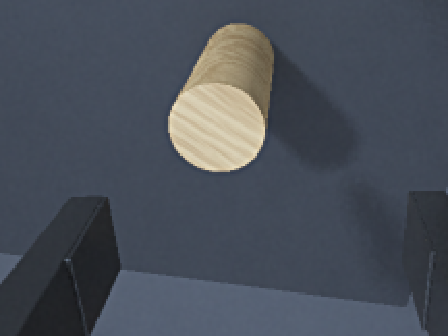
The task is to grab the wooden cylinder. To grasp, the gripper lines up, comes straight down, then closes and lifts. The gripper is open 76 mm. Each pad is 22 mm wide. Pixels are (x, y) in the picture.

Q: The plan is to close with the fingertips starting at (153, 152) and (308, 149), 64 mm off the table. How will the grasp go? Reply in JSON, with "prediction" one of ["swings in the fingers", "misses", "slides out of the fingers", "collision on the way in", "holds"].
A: {"prediction": "slides out of the fingers"}
